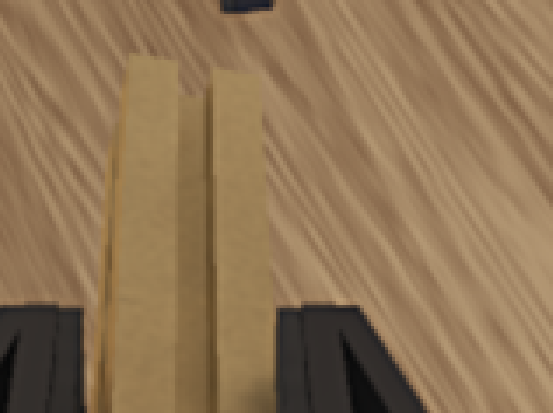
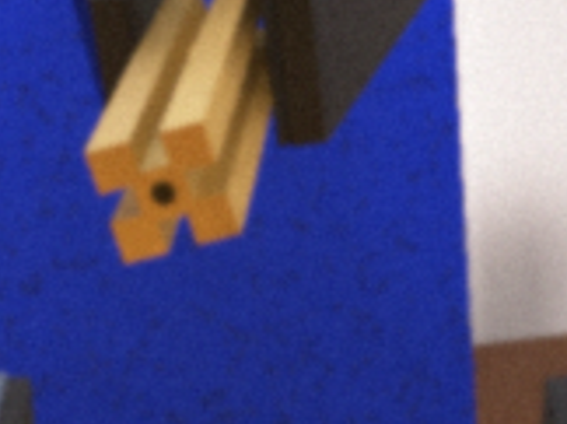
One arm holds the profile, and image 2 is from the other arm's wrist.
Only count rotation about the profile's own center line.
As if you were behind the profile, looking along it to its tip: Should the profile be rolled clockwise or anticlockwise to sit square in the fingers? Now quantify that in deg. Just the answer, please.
Anticlockwise, 11.5°
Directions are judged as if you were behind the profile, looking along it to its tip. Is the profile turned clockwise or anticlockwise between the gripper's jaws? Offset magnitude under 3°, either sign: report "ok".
Clockwise
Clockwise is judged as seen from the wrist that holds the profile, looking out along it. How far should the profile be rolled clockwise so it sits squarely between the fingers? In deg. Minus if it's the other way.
-11.5
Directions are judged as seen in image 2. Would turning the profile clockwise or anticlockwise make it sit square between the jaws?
Clockwise
